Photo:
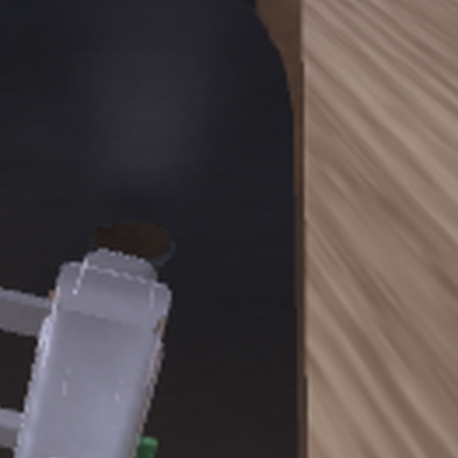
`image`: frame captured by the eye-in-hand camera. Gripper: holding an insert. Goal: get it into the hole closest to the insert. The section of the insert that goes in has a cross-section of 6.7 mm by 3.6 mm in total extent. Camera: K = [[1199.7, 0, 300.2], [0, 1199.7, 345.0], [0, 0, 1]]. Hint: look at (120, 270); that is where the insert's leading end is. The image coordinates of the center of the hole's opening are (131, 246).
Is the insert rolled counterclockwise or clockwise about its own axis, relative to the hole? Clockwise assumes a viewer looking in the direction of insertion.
Clockwise
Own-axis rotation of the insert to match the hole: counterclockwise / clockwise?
Counterclockwise
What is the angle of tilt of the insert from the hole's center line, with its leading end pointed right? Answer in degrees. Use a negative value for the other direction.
1
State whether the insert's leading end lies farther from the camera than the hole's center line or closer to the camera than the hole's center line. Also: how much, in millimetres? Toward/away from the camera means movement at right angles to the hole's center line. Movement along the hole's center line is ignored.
Closer, 2 mm
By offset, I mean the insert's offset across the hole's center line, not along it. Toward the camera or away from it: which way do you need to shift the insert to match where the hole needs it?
Away
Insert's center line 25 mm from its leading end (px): (82, 425)
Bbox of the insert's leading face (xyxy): [83, 249, 156, 292]
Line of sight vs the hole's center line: 26°
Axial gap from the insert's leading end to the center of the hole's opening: 9 mm
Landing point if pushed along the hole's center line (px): (129, 229)
